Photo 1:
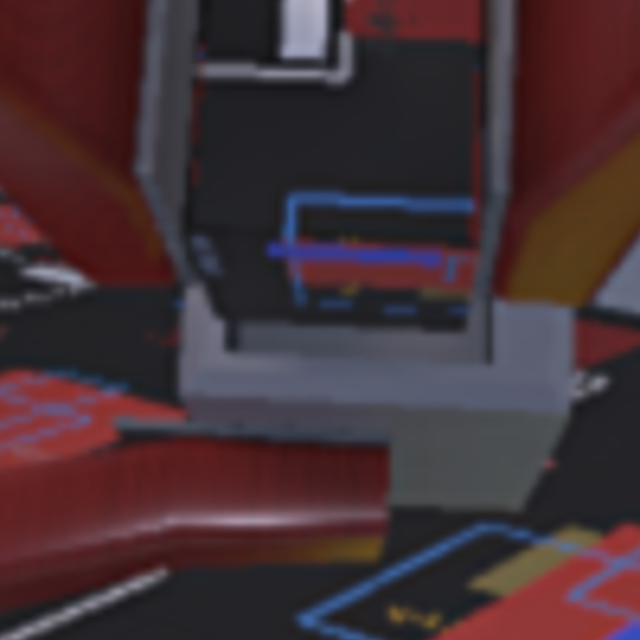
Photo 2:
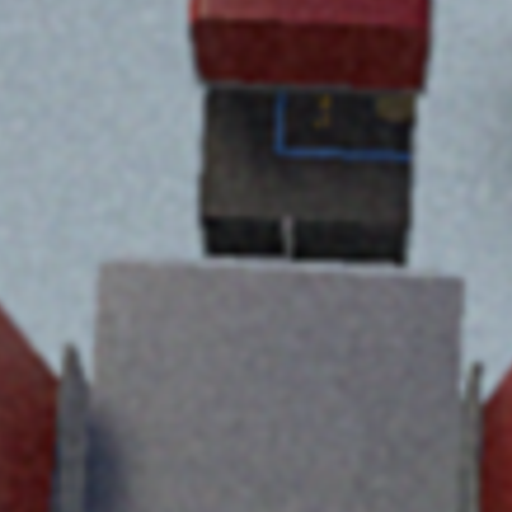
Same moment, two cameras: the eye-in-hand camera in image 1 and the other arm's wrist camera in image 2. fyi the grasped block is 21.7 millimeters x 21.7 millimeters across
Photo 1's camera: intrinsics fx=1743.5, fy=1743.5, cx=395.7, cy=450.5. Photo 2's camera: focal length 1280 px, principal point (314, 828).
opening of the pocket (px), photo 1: (364, 230)
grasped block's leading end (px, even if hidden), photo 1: (347, 209)
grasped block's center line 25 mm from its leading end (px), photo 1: (339, 103)
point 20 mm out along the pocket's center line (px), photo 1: (360, 154)
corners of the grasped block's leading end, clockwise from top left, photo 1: (239, 95), (467, 106), (457, 327), (224, 315)
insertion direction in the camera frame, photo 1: [0.00, 0.18, 0.98]
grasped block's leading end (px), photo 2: (305, 283)
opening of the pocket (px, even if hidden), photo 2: (305, 332)
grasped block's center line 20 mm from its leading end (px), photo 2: (313, 110)
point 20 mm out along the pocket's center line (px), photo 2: (314, 159)
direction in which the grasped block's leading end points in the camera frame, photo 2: [-0.05, 0.99, -0.10]
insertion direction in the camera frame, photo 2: [-0.05, 0.99, -0.10]
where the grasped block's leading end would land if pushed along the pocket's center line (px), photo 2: (302, 325)
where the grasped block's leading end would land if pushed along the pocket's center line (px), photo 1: (348, 226)
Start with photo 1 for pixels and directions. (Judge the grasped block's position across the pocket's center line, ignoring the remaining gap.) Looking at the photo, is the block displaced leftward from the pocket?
Yes
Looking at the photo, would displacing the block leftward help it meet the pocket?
No
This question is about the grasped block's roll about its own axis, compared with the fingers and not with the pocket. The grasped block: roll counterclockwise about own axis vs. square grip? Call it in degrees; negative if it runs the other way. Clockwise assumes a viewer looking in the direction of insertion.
0
